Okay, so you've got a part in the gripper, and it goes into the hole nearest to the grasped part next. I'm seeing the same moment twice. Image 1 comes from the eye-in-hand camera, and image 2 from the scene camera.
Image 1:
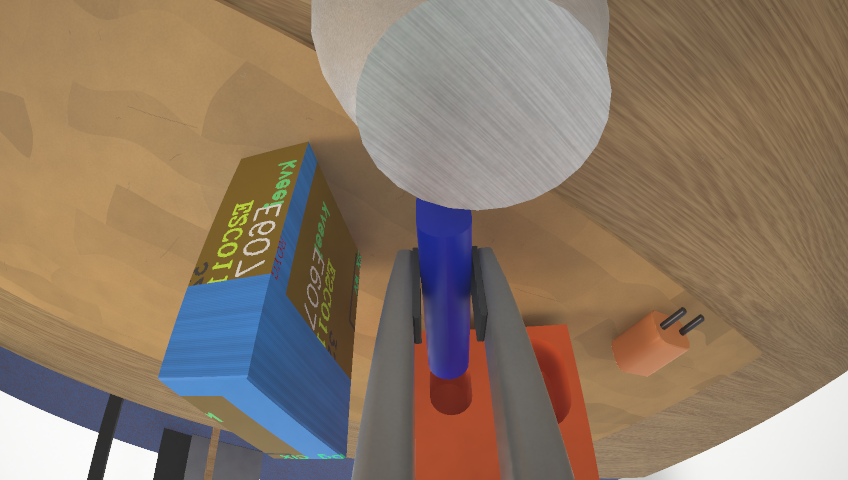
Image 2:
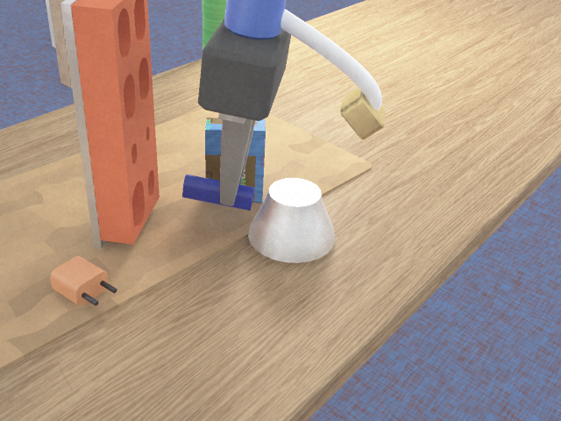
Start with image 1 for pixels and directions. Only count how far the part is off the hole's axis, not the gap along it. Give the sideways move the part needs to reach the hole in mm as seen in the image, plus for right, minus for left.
+2 mm

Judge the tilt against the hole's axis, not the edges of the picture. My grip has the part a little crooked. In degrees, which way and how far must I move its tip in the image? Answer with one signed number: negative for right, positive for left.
3°

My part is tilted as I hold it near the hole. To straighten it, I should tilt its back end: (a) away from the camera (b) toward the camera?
b

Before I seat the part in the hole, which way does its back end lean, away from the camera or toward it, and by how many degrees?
Away from the camera, by 6 degrees.

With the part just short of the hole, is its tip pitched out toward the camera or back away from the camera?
Out toward the camera

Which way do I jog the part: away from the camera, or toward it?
away

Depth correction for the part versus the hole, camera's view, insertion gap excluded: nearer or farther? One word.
farther
